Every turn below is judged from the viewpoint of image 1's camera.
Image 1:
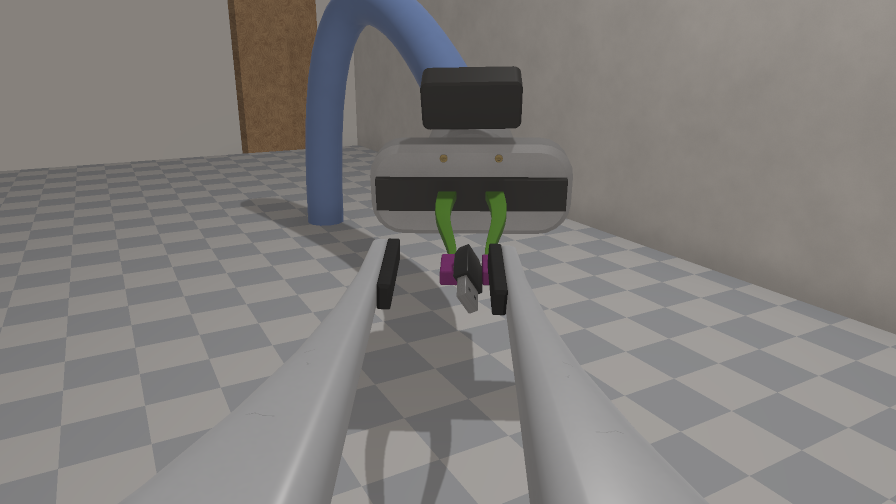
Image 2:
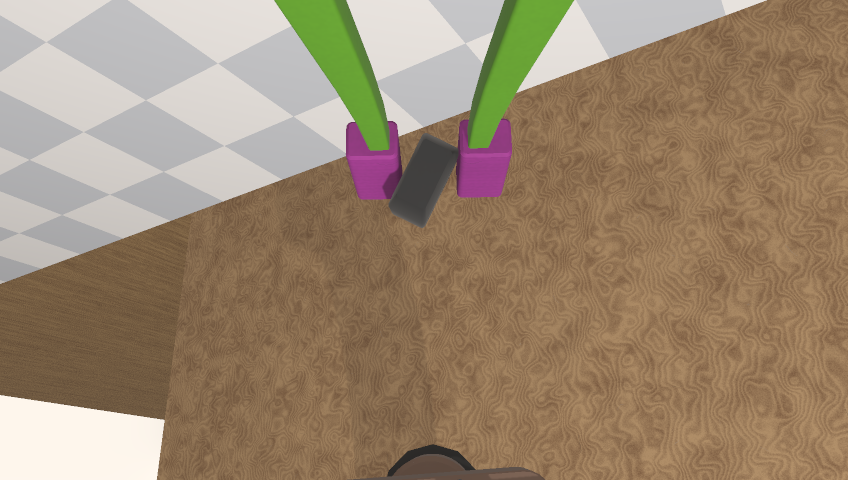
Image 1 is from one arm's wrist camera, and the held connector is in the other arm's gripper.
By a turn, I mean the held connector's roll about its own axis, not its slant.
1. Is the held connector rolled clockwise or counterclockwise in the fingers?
counterclockwise

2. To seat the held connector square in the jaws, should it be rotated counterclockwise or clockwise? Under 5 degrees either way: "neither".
clockwise
